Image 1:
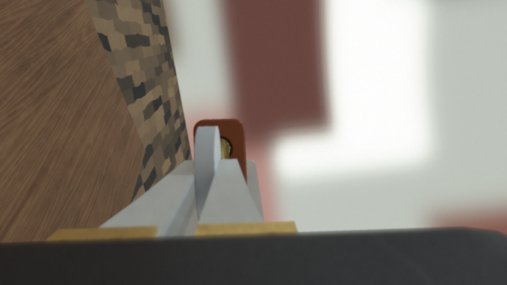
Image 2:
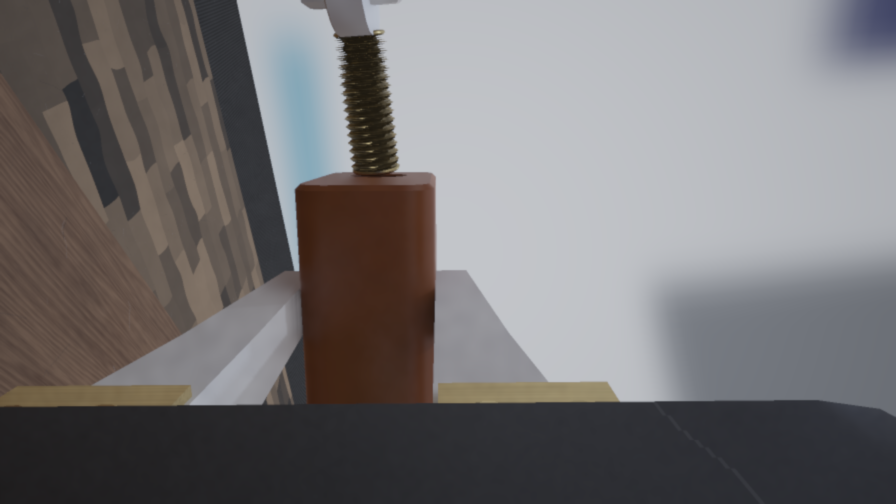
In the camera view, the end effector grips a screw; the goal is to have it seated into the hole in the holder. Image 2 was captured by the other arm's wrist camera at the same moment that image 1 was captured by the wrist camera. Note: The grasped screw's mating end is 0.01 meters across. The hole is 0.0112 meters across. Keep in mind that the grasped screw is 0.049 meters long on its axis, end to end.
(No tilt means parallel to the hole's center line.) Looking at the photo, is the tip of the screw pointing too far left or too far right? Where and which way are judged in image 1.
It's pointing too far right.
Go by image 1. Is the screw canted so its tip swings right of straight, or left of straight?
Right
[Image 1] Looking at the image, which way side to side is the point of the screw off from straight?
Right
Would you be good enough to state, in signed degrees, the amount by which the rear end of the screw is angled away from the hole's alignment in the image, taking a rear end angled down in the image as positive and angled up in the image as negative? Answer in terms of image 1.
+12°
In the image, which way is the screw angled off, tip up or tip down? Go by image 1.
Tip up
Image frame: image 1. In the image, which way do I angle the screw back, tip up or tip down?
Tip down
